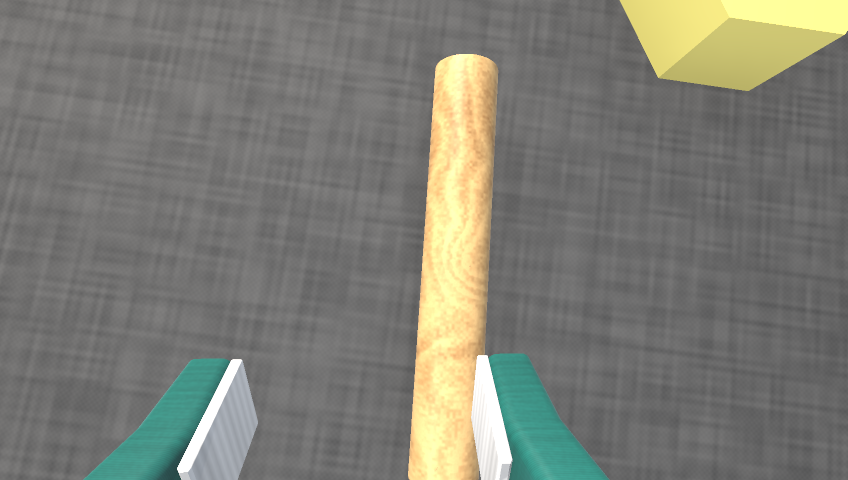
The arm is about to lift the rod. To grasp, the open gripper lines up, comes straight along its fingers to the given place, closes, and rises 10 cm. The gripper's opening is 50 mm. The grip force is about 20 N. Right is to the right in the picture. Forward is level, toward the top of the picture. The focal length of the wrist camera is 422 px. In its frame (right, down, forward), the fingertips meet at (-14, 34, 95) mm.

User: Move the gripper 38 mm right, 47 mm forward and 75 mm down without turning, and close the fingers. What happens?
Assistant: It's held firmly, and lifts cleanly.

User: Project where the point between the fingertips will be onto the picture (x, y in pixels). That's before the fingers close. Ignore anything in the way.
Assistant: (476, 230)

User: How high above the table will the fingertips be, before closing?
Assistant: 11 mm
